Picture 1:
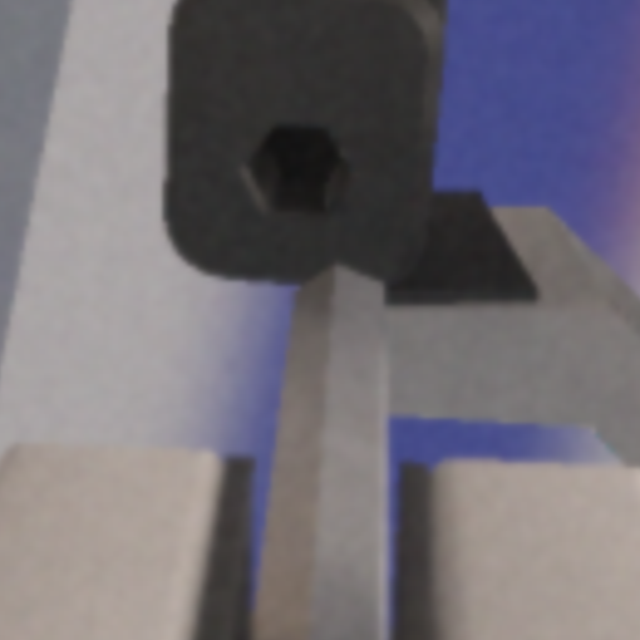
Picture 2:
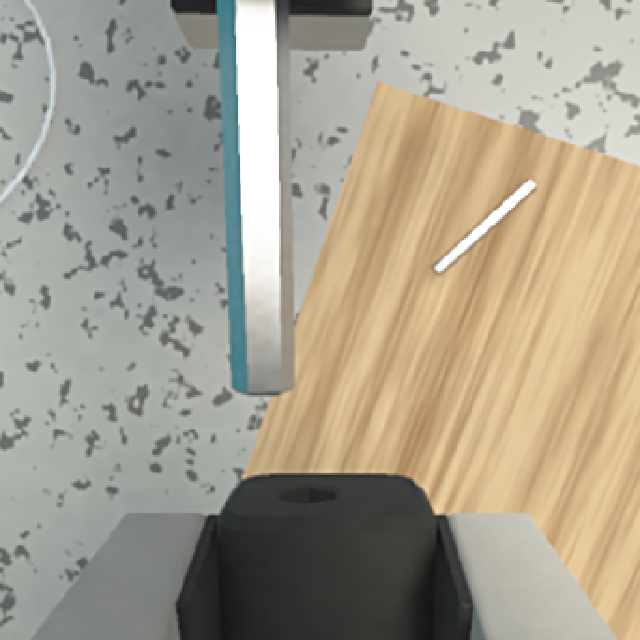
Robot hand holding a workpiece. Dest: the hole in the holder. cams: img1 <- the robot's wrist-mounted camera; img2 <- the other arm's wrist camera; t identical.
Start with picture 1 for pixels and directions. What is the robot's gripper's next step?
Swing the workpiece's back end 2.4° left, pivoting on its leading end. Turn it 20.3° counterclockwise, as seen from its back end. Move the workpiece 5 mm left and 4 mm closer to the camera. Then guide it straight in.
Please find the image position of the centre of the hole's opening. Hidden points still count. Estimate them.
x=298, y=172
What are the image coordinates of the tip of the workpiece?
x=341, y=307
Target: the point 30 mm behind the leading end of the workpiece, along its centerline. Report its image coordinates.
x=323, y=591
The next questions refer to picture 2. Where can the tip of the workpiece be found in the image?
x=263, y=391
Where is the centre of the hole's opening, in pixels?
x=307, y=492
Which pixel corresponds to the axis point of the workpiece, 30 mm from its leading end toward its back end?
x=255, y=70
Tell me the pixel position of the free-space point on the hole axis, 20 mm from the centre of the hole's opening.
x=305, y=311
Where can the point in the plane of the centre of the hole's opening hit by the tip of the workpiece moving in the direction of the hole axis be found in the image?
x=265, y=504
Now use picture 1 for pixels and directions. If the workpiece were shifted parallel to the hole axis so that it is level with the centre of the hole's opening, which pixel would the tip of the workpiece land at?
x=352, y=232
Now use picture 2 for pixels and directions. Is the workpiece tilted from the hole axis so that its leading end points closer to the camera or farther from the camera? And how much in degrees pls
farther, 2.4°
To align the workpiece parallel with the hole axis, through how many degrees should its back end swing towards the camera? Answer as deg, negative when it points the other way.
-2.4
